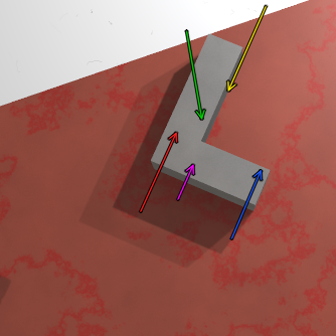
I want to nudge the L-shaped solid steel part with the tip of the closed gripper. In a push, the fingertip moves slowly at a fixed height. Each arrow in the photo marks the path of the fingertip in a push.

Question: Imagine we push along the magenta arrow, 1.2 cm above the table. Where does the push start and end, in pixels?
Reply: From [177, 199] to [193, 165]

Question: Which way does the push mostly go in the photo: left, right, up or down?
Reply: up

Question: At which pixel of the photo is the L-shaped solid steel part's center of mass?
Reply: [208, 131]

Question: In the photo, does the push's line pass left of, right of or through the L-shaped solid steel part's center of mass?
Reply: Through it

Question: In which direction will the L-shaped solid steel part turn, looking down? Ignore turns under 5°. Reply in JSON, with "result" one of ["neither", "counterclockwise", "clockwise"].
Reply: {"result": "neither"}
